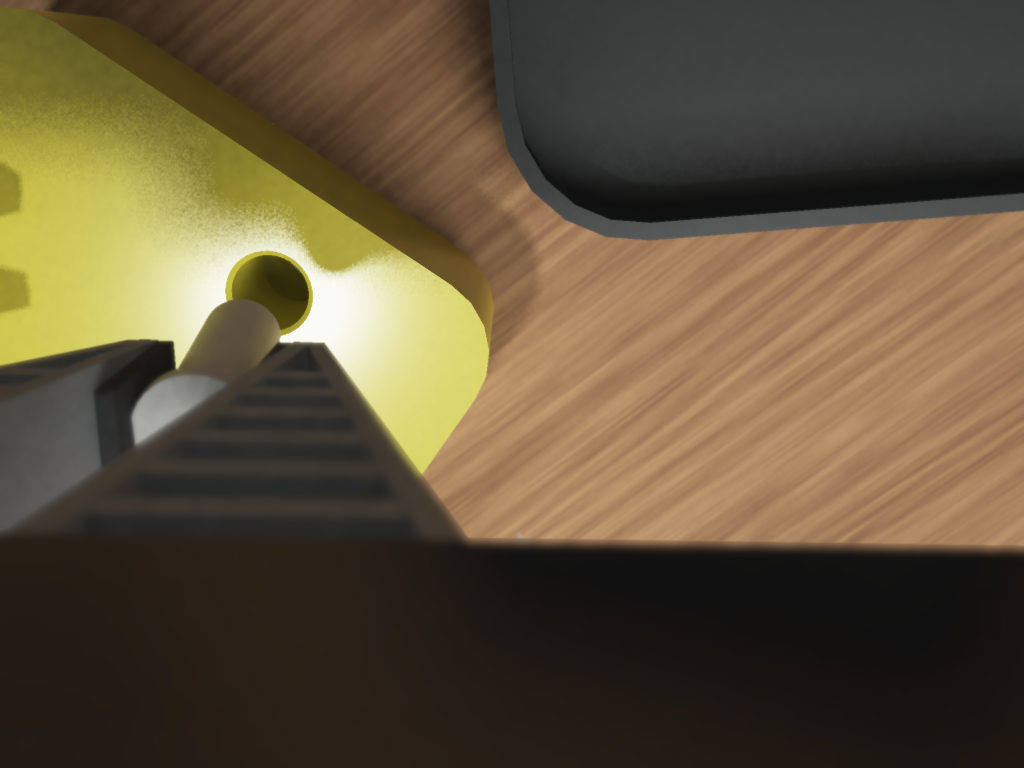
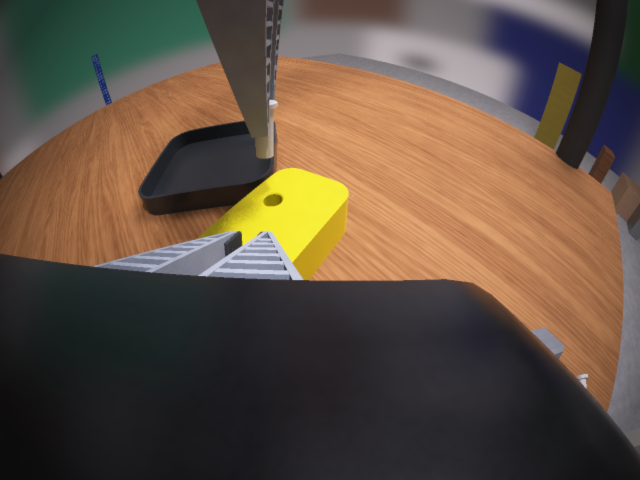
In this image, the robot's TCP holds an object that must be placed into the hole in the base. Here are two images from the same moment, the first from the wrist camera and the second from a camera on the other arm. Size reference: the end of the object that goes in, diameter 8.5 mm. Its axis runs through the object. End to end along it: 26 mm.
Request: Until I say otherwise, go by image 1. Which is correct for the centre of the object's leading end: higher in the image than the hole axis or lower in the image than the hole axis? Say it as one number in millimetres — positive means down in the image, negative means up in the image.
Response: -0.9

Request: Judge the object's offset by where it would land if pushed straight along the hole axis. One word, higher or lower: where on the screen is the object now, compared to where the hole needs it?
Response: higher

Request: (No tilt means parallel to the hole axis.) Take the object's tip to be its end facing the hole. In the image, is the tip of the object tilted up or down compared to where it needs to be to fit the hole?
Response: up
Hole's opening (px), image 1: (269, 294)
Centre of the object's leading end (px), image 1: (242, 334)
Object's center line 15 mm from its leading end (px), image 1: (218, 386)
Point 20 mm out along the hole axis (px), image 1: (230, 330)
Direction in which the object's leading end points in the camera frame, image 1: [-0.08, -0.38, 0.92]
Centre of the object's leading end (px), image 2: (264, 154)
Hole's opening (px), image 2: (272, 199)
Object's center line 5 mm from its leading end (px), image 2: (264, 145)
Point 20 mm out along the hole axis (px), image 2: (267, 167)
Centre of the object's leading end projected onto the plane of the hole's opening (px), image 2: (271, 195)
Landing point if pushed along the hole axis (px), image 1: (290, 288)

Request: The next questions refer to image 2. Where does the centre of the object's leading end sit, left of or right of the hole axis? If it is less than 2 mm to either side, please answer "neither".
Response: neither
